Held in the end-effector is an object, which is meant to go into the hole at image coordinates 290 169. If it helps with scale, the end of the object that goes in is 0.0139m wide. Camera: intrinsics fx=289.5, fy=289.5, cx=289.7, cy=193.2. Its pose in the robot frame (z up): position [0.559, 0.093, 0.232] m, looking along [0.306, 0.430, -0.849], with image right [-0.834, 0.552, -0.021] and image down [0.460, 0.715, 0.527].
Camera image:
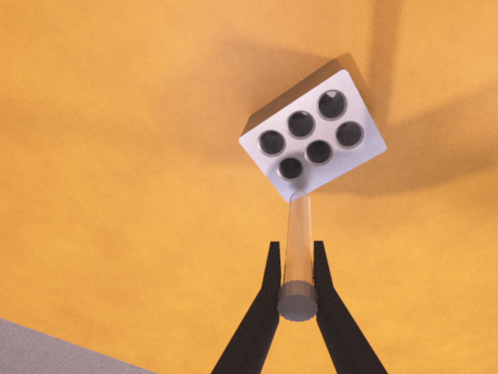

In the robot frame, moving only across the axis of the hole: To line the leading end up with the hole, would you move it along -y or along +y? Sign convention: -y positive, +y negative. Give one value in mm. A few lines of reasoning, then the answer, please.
Move right ≈ -7.1 mm, along [-0.83, 0.55, 0.00]
Move farther from the camera ≈ -15.8 mm, along [0.55, 0.83, 0.00]
y: -7.1 × 0.55 + -15.8 × 0.83 = -17.0 mm
Answer: 17.0

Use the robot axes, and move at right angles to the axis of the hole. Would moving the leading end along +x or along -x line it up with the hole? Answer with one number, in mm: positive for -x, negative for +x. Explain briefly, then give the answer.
Move right ≈ -7.1 mm, along [-0.83, 0.55, 0.00]
Move farther from the camera ≈ -15.8 mm, along [0.55, 0.83, 0.00]
x: -7.1 × -0.83 + -15.8 × 0.55 = -2.8 mm
Answer: 2.8

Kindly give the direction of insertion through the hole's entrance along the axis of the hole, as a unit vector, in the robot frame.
[0.00, 0.00, -1.00]

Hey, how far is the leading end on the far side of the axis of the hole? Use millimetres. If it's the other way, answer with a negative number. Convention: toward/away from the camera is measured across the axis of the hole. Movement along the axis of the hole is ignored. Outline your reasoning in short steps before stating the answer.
Leading end at (299, 191), hole at (290, 169)
Gap along the axis ≈ 3.7 mm
Pushed straight in, it lands at (299, 189)
Its miss has a component of 19.2 px farther from the camera
Scale that way ≈ 1.21 px/mm
Offset = 19.2 / 1.21 = 15.9 mm
Answer: 15.9

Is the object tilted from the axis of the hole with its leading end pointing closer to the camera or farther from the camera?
farther

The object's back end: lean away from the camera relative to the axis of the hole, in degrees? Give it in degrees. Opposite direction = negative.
-2

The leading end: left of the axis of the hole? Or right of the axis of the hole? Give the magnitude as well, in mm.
7.1 mm right

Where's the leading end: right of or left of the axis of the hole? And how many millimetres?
7.1 mm right

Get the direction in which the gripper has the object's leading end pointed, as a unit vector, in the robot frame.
[0.01, 0.04, -1.00]

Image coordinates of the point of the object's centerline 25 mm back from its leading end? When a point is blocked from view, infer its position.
(299, 210)

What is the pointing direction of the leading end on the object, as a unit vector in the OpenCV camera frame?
[0.04, -0.49, 0.87]
